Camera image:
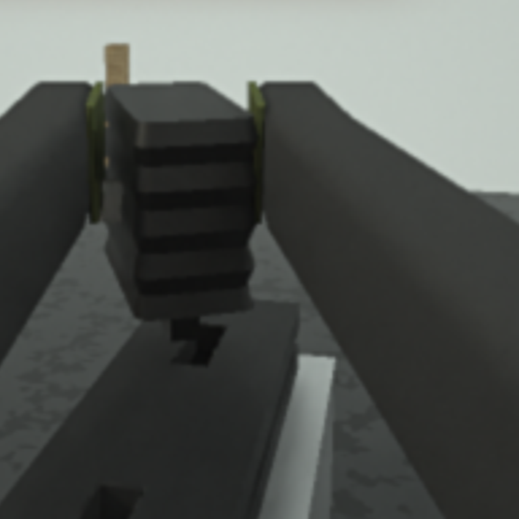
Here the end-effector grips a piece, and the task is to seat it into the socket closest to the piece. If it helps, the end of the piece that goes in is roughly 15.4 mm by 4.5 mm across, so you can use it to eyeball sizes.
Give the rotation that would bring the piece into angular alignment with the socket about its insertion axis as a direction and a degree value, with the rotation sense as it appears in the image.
clockwise 28 deg

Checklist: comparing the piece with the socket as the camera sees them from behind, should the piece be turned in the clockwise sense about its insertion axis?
Yes

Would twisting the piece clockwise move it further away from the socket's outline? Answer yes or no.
No

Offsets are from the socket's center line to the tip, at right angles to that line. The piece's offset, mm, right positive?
-4.2 mm

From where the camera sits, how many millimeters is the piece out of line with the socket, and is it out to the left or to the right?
4.2 mm, to the left

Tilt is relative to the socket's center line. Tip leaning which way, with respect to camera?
Away from the camera.

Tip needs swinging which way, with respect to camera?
Toward the camera.

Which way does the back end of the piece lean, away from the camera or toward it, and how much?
Toward the camera, 5 degrees.

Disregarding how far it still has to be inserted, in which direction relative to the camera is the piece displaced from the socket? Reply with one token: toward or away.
away

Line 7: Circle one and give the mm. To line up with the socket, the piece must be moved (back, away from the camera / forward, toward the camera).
Forward, toward the camera, 1.7 mm

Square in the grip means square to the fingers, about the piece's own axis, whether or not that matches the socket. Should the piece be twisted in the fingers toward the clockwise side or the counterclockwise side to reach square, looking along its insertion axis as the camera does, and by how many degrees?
the clockwise side, 14 degrees

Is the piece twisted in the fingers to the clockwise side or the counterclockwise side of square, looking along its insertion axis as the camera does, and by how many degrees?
the counterclockwise side, 14 degrees
